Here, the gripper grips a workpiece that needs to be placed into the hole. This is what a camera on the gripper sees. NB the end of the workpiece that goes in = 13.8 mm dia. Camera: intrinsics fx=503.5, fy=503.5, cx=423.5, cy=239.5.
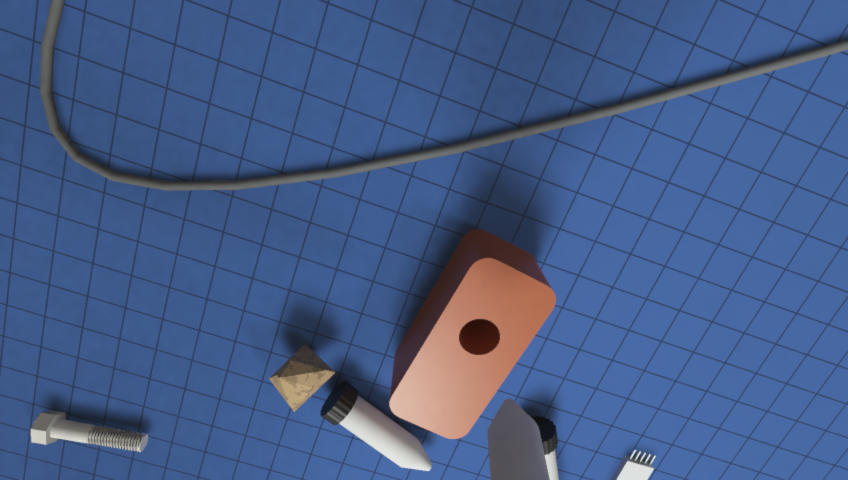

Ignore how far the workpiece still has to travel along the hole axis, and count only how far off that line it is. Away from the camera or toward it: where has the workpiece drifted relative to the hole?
Away from it
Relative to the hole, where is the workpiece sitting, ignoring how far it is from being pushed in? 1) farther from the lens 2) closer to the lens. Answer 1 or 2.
1
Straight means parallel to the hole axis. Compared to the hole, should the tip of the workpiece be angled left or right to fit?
Left.
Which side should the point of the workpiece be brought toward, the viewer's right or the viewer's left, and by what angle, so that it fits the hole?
The viewer's left, 4°
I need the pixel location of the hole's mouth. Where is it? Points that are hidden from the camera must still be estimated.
[479, 337]
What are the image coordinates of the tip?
[509, 403]
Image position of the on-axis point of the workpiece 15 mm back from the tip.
[514, 440]
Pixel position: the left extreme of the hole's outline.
[459, 341]
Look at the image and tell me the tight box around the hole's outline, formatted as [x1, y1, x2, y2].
[459, 318, 499, 354]
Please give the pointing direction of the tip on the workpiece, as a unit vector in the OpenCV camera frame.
[0.06, -0.35, 0.93]
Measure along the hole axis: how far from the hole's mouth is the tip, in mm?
36.1 mm
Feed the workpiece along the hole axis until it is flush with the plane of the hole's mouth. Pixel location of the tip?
[492, 339]
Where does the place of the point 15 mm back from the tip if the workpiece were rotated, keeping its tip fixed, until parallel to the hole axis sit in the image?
[518, 439]
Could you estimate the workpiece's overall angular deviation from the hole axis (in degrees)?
4
